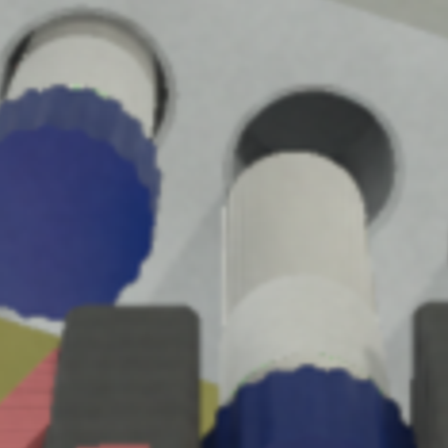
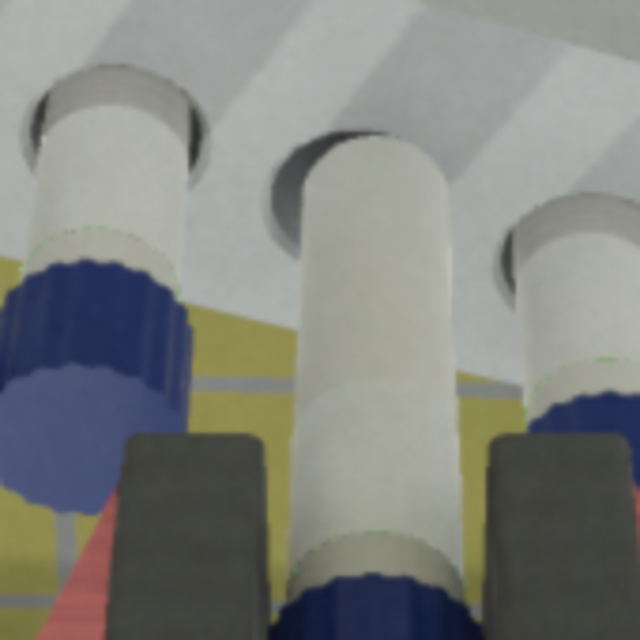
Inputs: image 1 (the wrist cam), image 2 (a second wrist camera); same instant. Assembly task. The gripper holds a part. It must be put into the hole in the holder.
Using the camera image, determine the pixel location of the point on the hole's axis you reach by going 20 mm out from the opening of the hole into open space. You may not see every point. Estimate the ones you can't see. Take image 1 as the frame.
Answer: [319, 272]

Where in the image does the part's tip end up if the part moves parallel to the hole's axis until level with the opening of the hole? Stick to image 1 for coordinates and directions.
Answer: [293, 206]

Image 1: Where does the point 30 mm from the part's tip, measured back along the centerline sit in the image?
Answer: [304, 399]

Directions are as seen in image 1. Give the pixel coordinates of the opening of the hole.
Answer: [314, 171]

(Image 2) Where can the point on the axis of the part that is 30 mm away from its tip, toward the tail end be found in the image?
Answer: [375, 531]

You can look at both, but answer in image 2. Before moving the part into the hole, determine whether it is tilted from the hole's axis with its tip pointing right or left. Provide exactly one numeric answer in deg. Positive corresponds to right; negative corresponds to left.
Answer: 1

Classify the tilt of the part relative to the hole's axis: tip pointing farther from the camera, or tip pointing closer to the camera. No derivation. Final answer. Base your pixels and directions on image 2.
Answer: farther

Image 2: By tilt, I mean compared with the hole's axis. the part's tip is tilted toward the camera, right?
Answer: no

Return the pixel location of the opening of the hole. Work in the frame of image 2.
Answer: [354, 204]

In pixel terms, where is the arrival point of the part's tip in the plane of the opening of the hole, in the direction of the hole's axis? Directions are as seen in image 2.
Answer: [375, 174]

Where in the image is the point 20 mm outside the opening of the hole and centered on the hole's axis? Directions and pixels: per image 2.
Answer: [355, 425]

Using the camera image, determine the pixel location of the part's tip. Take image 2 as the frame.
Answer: [375, 189]

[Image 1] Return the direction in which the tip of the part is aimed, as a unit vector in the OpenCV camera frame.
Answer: [-0.10, -0.28, 0.95]

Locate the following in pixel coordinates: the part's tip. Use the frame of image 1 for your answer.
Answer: [294, 213]

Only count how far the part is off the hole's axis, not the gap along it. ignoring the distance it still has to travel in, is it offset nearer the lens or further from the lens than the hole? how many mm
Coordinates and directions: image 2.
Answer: nearer the lens, 2.4 mm

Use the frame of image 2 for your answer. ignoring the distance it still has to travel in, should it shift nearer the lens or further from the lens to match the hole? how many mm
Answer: further from the lens, 2.4 mm

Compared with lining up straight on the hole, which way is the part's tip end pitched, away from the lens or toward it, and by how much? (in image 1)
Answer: Toward the lens, 2°

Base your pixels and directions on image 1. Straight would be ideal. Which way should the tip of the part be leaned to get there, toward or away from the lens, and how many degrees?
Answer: Away from the lens, 2°
